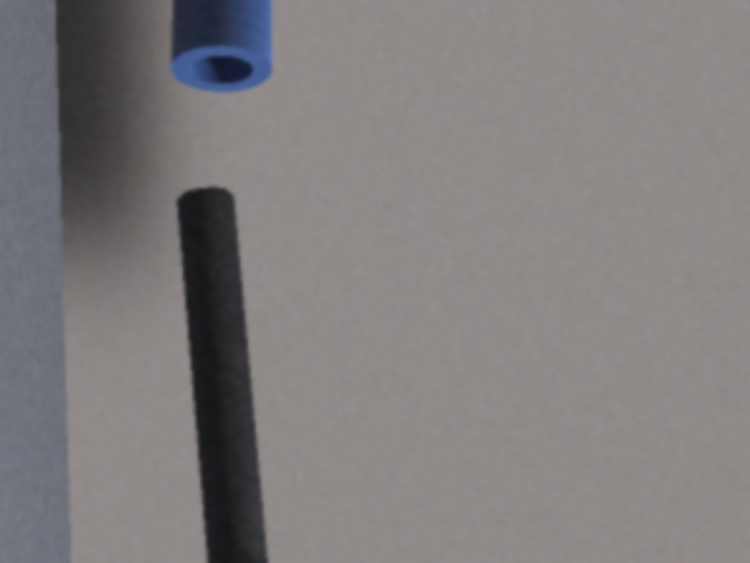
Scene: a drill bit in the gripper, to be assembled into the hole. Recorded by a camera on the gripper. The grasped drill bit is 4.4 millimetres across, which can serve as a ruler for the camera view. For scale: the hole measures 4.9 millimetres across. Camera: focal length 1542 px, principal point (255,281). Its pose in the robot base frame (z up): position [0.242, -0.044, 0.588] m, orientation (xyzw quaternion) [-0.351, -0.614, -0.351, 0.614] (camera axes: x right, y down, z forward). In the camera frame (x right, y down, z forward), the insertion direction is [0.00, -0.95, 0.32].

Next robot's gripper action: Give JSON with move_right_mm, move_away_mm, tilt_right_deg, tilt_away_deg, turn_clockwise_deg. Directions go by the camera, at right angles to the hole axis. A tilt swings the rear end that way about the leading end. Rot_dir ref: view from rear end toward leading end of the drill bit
{"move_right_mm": 1.2, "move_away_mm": -0.1, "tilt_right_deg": -6, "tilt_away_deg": -9, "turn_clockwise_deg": 0}
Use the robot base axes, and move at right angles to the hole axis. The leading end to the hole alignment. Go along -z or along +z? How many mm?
+z, 1.2 mm
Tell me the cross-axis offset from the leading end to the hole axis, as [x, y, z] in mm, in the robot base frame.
[0.0, 0.0, 1.2]
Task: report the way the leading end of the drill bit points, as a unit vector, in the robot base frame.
[-0.93, -0.35, -0.09]
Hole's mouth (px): (221,69)
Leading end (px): (204,192)
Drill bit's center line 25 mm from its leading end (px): (234,531)
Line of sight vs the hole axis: 63.3°
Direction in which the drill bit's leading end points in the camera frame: [-0.09, -0.98, 0.18]
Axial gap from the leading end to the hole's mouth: 10.1 mm
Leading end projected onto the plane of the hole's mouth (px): (206,70)
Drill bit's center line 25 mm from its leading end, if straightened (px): (201,527)
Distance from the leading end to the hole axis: 1.2 mm
